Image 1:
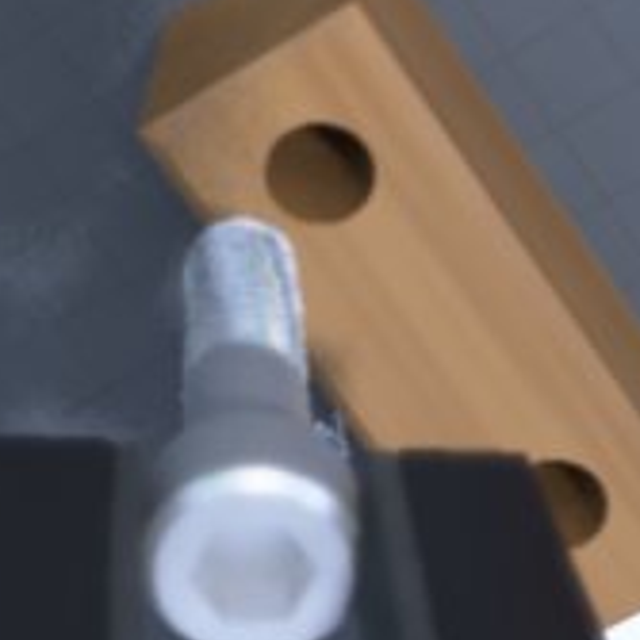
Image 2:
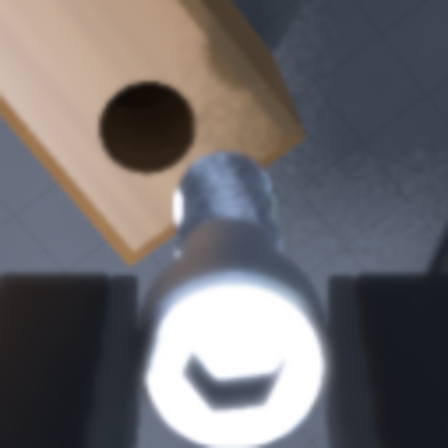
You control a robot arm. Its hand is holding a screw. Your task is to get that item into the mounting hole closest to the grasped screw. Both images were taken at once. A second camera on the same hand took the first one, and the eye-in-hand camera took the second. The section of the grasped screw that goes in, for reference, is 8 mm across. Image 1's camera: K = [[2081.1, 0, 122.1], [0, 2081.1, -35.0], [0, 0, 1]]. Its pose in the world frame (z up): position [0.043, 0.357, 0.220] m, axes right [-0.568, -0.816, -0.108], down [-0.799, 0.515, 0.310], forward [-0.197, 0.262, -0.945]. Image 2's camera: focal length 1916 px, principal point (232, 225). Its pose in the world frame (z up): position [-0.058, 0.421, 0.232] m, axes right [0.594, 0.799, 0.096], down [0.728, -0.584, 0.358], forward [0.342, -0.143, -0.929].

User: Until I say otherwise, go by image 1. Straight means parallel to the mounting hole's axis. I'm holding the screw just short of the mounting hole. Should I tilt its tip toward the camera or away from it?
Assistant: Away from the camera.

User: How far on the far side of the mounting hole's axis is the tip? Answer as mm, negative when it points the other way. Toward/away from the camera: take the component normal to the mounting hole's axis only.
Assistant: -0.1

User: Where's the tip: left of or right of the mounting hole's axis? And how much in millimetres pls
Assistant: Left, 5.3 mm

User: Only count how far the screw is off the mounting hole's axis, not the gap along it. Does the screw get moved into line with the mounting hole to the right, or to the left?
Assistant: right

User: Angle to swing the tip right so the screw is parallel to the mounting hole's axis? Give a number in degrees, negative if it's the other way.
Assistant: 4

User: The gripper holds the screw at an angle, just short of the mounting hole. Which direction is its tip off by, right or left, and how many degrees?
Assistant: Left, 4 degrees
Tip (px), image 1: (240, 266)
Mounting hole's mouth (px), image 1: (319, 174)
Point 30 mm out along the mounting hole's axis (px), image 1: (311, 363)
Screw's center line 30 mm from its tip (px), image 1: (250, 521)
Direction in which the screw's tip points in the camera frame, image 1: [0.03, -0.35, 0.94]
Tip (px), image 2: (225, 195)
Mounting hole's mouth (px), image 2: (147, 128)
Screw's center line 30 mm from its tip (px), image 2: (232, 338)
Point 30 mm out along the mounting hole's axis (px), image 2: (169, 253)
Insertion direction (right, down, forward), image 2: [-0.10, -0.36, 0.93]
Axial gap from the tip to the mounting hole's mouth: 17.4 mm
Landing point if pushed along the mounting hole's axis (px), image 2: (206, 128)
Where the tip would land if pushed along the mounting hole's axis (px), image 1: (252, 166)
